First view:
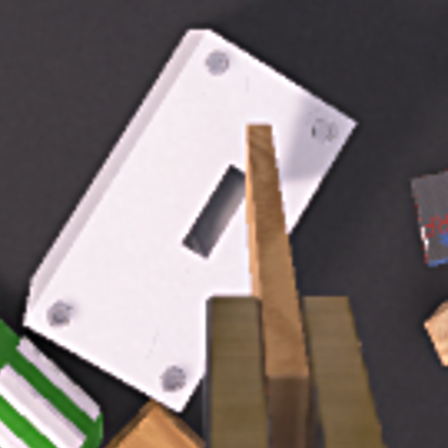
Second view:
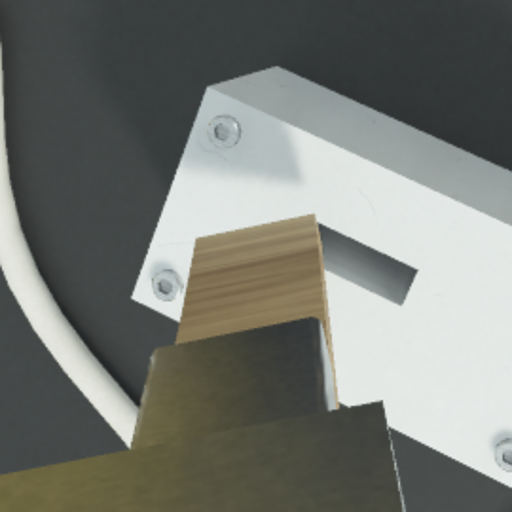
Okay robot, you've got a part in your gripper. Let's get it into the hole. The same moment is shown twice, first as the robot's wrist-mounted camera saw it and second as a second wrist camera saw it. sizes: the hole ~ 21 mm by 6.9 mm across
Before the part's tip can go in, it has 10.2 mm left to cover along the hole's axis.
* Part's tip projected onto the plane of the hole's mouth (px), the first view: (249, 159)
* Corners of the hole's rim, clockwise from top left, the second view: (302, 215), (418, 269), (401, 306), (287, 252)
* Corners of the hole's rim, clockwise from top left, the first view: (230, 163), (256, 179), (206, 260), (180, 244)

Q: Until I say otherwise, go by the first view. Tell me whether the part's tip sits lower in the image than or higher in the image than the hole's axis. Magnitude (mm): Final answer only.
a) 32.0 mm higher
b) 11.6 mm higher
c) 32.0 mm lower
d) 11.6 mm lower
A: b

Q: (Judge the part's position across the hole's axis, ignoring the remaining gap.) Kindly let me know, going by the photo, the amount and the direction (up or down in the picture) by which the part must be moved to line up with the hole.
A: Down, 11.6 mm
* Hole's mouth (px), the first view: (218, 211)
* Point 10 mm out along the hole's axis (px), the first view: (225, 220)
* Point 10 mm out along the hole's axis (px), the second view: (336, 275)
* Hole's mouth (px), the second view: (352, 260)
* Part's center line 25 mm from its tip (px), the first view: (263, 220)
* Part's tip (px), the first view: (257, 165)
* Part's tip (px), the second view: (258, 240)
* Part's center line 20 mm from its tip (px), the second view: (257, 282)

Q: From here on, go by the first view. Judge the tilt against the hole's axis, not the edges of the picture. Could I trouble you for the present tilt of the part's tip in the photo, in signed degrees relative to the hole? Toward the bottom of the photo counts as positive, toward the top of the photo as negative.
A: -16°

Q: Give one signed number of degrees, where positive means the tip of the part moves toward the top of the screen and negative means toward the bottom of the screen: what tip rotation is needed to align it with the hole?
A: -16

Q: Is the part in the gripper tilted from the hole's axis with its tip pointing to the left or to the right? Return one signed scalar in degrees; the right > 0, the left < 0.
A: +8

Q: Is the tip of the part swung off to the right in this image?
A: Yes.

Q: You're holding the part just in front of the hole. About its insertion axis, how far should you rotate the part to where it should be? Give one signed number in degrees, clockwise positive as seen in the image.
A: +33°

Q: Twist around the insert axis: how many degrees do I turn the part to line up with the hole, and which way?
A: 33°, clockwise
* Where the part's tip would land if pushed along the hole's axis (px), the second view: (278, 227)
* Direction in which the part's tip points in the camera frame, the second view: [0.00, -0.35, 0.94]

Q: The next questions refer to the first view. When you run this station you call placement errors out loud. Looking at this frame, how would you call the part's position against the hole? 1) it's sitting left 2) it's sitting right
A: 2

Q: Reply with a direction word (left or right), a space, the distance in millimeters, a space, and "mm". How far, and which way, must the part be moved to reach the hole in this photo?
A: left 6.9 mm
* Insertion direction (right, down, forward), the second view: [0.31, -0.26, 0.91]
